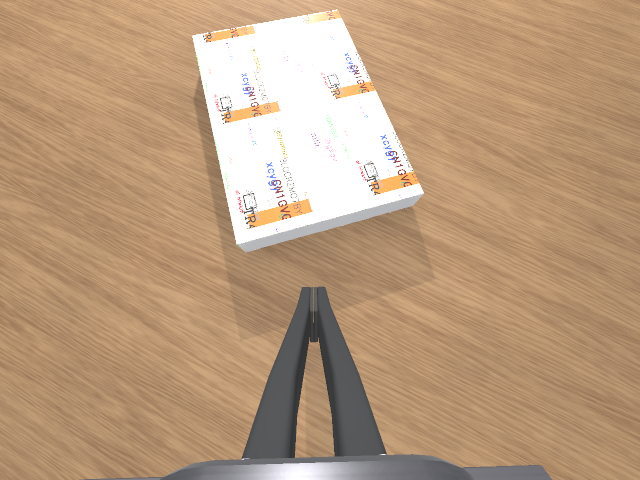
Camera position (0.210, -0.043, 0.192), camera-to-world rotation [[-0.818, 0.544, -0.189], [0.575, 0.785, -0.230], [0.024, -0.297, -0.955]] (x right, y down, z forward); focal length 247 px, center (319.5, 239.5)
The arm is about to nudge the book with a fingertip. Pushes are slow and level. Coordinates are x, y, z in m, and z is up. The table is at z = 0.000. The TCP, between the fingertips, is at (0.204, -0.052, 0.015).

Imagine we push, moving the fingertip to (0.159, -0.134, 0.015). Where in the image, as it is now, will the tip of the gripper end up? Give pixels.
(302, 182)

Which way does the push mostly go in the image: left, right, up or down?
up

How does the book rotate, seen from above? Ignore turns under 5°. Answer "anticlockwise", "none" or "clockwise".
none
